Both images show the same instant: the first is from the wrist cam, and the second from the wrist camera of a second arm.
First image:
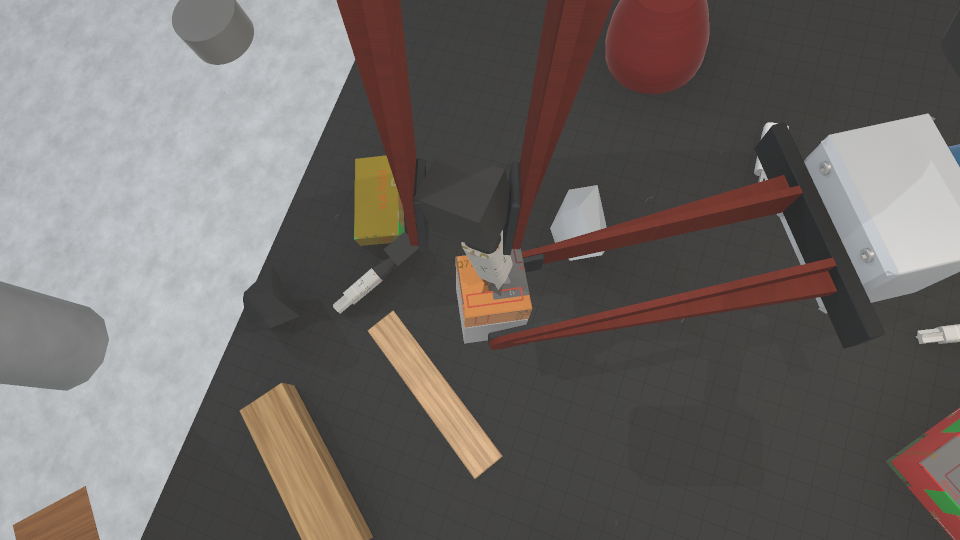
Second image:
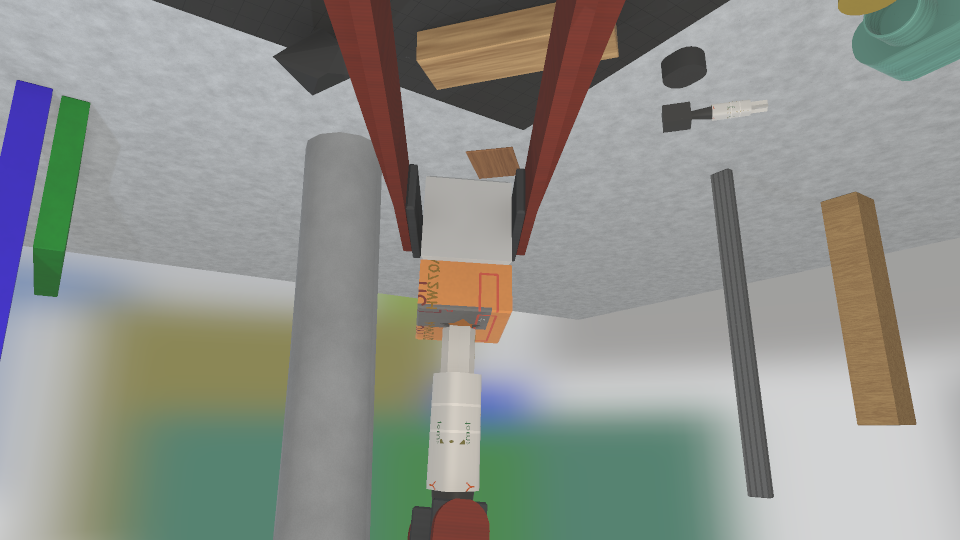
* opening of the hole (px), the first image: (493, 282)
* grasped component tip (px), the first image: (499, 278)
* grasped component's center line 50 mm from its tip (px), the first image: (473, 217)
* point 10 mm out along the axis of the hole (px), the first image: (495, 271)
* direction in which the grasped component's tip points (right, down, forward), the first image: [0.16, 0.31, 0.94]
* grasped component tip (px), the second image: (459, 327)
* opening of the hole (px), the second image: (460, 327)
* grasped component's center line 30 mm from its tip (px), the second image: (453, 462)
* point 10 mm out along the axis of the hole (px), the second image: (459, 368)
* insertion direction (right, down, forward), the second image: [0.02, -0.90, 0.43]
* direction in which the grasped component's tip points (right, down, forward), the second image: [0.03, -0.97, 0.26]
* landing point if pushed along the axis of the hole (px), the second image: (459, 324)
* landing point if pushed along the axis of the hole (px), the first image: (499, 279)
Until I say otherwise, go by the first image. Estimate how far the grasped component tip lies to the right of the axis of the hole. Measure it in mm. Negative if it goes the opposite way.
1.7
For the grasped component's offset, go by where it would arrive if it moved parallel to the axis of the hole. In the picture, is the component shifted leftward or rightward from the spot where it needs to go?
It's shifted rightward.
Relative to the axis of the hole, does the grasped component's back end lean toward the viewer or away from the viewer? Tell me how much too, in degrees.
toward, 4°
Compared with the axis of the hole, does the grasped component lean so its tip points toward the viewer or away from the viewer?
away
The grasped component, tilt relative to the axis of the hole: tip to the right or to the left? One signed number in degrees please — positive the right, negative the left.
10
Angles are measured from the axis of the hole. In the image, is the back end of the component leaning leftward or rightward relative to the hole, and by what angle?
Leftward, 10°
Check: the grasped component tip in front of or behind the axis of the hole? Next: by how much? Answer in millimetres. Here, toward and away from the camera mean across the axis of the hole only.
behind, 1.1 mm
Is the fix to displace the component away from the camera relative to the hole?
No
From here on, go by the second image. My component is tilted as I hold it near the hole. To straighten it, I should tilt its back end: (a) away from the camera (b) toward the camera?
b
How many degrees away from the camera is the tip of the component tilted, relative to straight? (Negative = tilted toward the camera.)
-11°
